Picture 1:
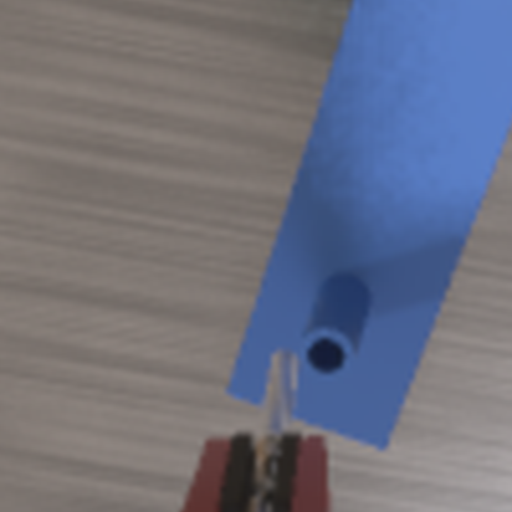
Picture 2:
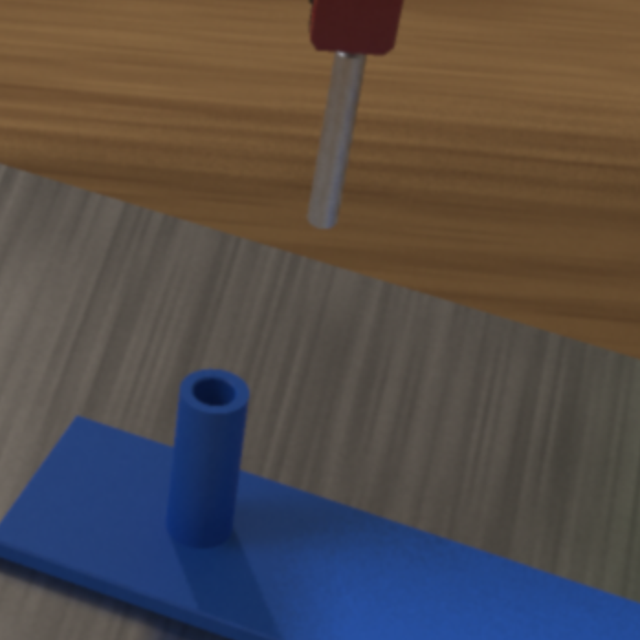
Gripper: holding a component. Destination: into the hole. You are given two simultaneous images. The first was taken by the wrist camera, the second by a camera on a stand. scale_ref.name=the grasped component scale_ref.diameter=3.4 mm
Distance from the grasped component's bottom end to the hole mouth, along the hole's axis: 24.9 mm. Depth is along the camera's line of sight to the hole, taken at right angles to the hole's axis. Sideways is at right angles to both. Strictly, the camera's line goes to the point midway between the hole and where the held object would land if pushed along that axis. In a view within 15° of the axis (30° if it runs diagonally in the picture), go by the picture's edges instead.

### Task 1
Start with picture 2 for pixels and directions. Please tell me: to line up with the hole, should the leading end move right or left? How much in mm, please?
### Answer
Left, 9.7 mm
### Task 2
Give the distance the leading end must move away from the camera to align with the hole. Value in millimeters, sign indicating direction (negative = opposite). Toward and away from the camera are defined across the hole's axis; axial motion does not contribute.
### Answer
-2.2
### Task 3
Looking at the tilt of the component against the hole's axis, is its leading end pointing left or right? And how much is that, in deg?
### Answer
Left, 1°
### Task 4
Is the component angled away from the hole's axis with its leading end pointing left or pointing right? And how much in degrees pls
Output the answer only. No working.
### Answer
Left, 1°
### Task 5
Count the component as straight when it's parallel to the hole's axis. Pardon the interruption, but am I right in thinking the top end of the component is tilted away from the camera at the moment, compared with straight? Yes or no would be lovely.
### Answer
No
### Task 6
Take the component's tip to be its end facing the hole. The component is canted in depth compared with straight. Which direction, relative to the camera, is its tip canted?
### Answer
Away from the camera
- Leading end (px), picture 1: (285, 361)
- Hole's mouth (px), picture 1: (326, 356)
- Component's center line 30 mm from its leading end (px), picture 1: (268, 466)
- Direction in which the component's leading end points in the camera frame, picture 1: [-0.05, -0.51, 0.86]
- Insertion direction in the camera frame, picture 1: [0.03, -0.53, 0.85]
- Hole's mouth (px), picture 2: (214, 391)
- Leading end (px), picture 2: (322, 220)
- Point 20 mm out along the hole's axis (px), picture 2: (230, 257)
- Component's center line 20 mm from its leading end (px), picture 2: (346, 81)
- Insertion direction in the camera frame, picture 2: [-0.01, 0.74, 0.67]
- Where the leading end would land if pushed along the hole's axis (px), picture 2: (298, 389)
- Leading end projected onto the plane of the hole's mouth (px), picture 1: (311, 289)
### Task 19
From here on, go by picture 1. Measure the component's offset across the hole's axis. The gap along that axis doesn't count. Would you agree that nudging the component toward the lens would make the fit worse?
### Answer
Yes
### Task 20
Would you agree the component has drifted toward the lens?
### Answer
Yes
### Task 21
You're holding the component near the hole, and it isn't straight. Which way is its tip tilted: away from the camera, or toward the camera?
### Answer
away
